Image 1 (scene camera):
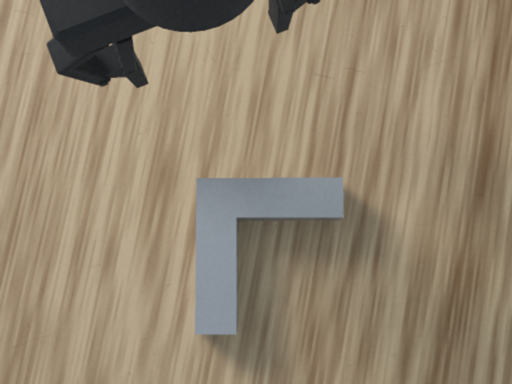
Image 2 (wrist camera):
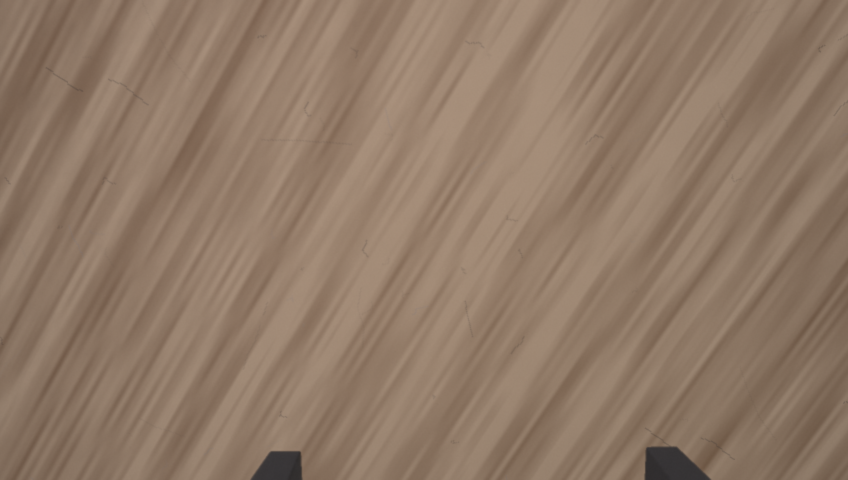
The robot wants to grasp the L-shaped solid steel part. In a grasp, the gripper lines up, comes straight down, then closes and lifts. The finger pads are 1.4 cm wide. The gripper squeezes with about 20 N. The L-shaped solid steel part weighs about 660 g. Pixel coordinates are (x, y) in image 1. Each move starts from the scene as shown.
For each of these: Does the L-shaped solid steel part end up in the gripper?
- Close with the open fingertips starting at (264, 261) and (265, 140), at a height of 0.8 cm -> Yes
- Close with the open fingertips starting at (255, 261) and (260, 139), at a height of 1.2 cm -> Yes
